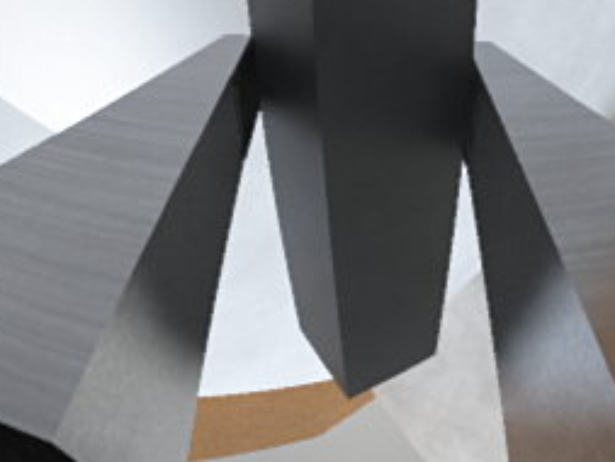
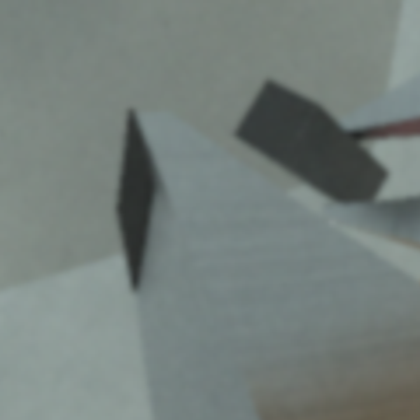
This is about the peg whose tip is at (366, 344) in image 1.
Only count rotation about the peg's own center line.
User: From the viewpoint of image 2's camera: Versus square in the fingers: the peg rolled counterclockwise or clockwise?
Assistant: Clockwise
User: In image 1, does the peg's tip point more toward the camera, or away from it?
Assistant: Away
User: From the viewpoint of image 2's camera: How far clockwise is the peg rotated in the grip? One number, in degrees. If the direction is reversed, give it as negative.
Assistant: 31.2
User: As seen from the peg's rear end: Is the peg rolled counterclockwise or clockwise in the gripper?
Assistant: Counterclockwise
